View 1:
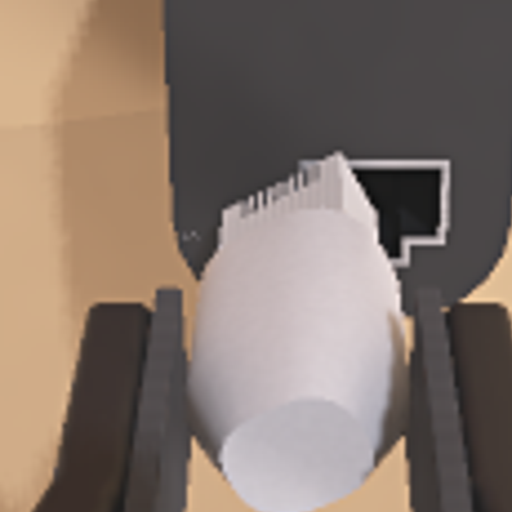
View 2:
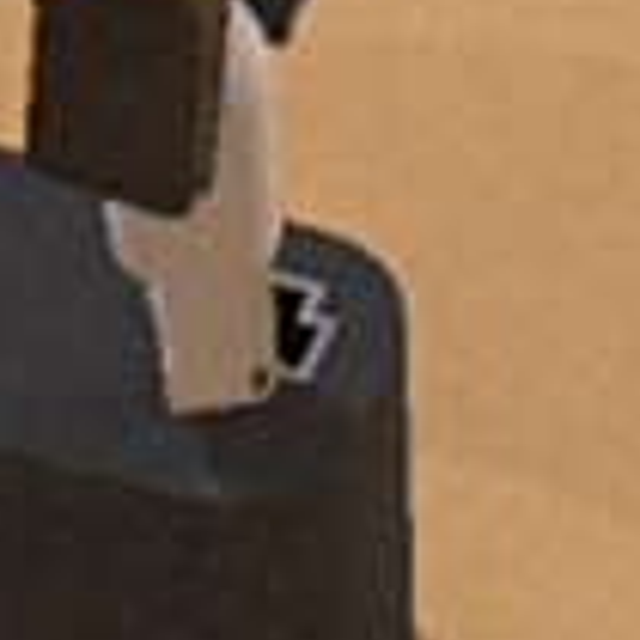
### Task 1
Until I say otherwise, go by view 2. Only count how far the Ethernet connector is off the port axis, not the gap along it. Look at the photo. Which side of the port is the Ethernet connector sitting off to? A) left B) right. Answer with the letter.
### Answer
A
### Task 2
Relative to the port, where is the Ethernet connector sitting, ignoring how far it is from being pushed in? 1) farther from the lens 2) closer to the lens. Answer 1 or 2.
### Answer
2
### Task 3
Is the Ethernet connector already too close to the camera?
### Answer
Yes
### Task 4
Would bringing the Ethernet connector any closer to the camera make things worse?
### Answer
Yes
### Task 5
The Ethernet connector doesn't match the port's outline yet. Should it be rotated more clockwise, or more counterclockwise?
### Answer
It should be rotated more clockwise.
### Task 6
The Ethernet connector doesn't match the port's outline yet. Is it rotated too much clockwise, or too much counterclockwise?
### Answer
It's rotated too much counterclockwise.
